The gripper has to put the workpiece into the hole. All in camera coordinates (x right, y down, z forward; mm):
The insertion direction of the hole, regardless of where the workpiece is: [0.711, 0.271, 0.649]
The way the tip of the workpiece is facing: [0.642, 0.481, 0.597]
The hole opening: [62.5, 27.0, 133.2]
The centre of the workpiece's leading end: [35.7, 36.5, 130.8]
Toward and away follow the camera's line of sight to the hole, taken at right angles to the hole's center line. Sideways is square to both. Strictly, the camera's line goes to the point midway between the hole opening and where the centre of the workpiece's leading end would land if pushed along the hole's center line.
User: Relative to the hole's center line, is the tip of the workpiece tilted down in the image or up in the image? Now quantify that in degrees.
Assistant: Down, 13 degrees
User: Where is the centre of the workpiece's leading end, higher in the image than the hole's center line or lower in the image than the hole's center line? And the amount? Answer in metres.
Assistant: Lower, 0.016 m
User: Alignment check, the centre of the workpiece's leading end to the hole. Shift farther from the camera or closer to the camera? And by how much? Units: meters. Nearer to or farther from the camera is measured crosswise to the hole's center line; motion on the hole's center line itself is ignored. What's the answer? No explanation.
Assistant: Closer, 0.016 m
